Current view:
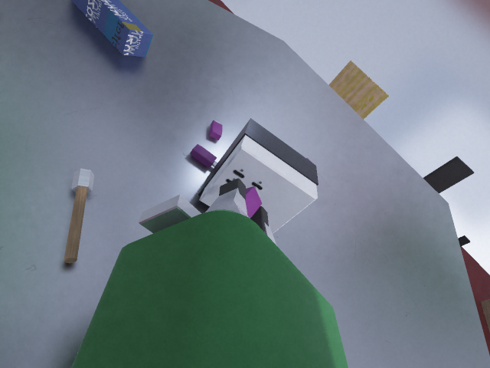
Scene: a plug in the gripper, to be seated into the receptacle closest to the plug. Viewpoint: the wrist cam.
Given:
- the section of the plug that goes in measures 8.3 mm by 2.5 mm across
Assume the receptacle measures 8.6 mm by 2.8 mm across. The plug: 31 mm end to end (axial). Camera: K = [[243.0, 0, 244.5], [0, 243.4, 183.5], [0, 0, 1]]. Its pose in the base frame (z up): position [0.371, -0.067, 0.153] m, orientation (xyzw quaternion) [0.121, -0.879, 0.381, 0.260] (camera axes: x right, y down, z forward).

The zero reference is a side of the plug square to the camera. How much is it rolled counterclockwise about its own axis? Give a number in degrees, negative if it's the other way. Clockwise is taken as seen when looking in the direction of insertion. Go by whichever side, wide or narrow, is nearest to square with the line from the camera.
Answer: -27
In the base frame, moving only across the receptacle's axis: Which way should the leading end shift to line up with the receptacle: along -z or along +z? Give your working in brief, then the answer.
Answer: Move right ≈ -1.4 mm, along [-0.88, 0.16, 0.44]
Move farther from the camera ≈ 2.5 mm, along [-0.44, 0.08, -0.90]
z: -1.4 × 0.44 + 2.5 × -0.9 = -2.9 mm
Final answer: -z
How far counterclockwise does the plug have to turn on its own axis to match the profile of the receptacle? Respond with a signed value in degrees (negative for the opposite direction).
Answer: 26
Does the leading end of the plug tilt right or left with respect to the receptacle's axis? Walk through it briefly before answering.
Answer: Leading end at [257, 191]
10 mm back along its center line: [251, 198]
If it were straight, that would be at [255, 201]
The difference has a component of 4.5 px left
At about 1.52 px/mm, that's 4.5 / 1.52 = 3.0 mm
Its back end leans asin(3.0 / 10) = 17° that way, so its leading end points right
Final answer: right
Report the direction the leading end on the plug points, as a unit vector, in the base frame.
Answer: [-0.49, -0.87, 0.00]
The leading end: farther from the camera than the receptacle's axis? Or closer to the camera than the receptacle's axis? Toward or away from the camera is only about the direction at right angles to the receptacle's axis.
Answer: closer
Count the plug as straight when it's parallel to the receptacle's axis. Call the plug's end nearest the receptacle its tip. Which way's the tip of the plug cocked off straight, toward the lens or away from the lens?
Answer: Away
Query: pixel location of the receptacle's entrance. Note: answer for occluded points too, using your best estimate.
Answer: [256, 186]
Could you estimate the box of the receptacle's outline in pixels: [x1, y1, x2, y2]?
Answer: [251, 182, 262, 189]
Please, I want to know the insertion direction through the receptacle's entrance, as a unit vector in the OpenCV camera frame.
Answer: [0.17, -0.59, 0.79]
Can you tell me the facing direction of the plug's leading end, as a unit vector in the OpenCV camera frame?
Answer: [0.43, -0.39, 0.82]
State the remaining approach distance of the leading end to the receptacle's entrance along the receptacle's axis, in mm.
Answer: 9.5 mm
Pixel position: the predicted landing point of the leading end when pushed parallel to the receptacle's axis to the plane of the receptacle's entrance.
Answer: [259, 183]
